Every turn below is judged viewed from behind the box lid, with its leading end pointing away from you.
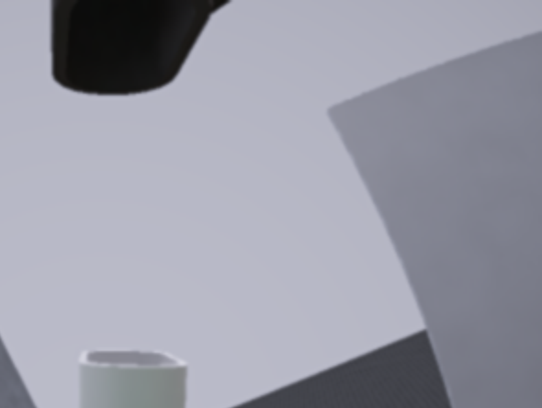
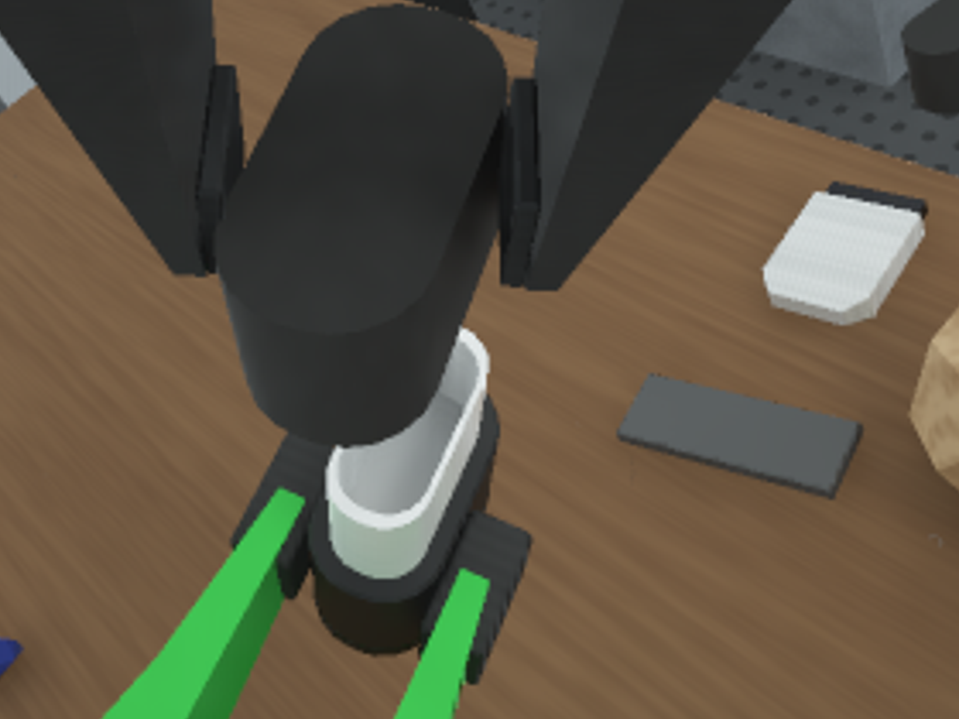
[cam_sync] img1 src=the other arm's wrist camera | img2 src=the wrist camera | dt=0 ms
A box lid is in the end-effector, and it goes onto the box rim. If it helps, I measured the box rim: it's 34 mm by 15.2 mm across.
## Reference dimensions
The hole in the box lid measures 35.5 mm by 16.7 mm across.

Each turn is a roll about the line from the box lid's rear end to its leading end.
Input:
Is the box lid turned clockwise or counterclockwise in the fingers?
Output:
Clockwise
